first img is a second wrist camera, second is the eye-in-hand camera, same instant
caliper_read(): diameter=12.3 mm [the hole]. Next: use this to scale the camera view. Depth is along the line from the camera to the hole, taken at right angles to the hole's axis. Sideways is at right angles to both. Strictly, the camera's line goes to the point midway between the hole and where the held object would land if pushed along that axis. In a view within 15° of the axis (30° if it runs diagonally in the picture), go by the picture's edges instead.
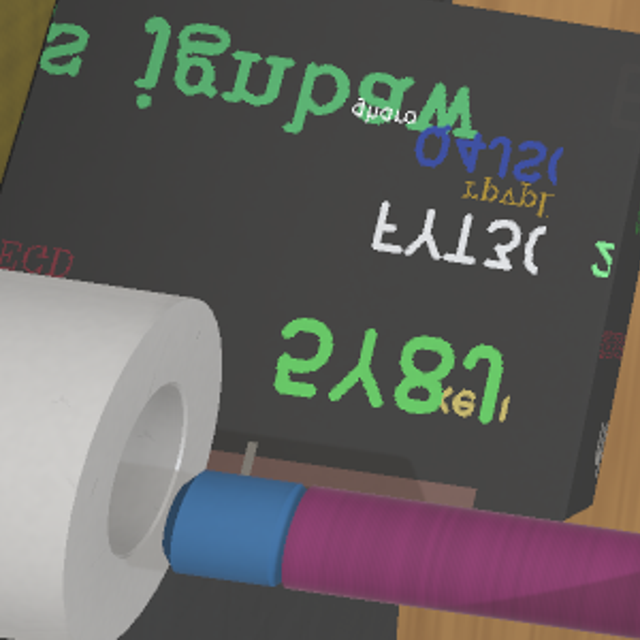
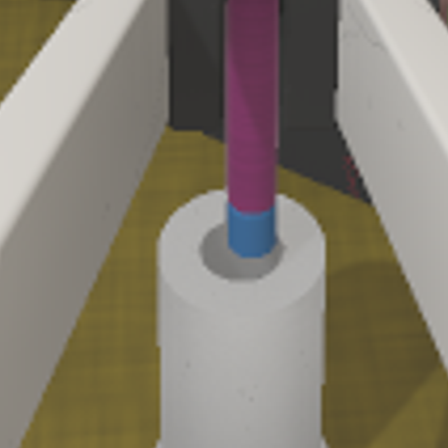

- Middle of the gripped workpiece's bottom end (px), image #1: (178, 518)
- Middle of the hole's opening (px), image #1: (149, 468)
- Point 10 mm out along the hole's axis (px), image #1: (283, 488)
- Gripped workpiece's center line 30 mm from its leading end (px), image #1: (585, 577)
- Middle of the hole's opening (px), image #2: (241, 248)
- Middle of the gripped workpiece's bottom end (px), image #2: (251, 244)
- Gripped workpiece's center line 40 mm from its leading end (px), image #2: (253, 12)
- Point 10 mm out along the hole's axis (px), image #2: (242, 194)
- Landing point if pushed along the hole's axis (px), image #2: (251, 264)
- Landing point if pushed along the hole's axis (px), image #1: (128, 511)

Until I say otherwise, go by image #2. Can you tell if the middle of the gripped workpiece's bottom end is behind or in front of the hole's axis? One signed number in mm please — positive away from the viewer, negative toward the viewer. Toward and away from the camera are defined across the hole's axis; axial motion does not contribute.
-3.2

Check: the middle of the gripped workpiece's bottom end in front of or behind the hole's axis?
In front

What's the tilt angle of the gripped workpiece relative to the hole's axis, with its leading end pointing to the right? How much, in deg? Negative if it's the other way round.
0
